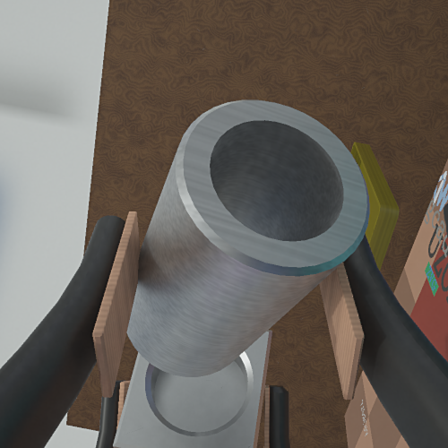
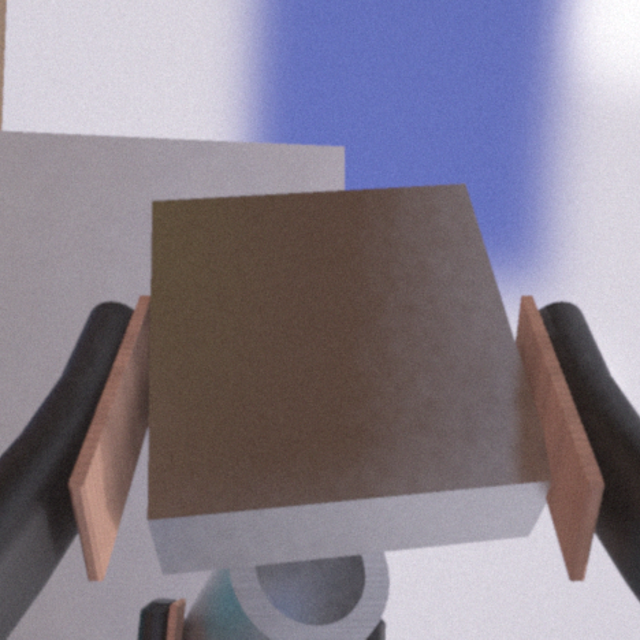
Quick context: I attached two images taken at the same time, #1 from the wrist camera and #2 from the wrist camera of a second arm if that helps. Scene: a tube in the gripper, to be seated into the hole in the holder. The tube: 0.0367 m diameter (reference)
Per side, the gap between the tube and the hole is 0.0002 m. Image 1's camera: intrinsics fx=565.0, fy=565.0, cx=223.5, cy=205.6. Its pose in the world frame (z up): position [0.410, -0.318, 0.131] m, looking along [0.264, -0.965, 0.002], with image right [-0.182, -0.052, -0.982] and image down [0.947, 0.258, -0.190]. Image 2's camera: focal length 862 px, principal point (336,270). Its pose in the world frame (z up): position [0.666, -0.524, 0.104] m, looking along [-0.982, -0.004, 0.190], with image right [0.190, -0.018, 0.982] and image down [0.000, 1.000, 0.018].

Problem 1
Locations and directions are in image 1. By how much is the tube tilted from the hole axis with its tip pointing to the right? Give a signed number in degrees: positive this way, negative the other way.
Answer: -16
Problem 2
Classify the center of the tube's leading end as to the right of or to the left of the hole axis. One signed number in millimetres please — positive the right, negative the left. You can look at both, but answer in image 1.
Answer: -0.4
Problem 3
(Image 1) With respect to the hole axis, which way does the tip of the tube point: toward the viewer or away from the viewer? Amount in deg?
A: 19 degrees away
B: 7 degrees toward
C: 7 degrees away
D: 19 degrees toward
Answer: C
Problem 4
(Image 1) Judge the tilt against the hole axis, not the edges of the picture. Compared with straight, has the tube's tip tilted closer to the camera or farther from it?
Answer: Farther from the camera.
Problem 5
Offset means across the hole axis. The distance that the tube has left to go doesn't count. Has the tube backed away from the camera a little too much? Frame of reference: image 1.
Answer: No
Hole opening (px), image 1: (199,379)
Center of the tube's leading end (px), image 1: (189,309)
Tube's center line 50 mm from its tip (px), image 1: (245,226)
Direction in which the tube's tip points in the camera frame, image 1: [-0.28, 0.49, 0.82]
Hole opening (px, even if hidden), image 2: (322,386)
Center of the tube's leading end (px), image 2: (311,566)
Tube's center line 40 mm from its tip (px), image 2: (261,633)
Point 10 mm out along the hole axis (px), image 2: (320,418)
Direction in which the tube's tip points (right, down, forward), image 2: [0.33, -0.65, -0.68]
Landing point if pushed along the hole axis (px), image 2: (322,401)
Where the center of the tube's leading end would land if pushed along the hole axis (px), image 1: (198,387)
